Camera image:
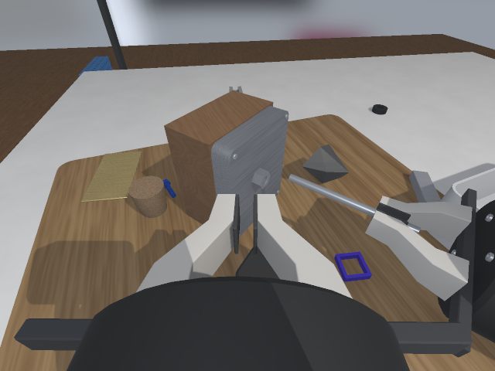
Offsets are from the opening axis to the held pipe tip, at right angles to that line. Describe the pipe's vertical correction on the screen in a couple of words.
Move it down
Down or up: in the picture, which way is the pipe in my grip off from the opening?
up
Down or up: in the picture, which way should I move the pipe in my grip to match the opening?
down
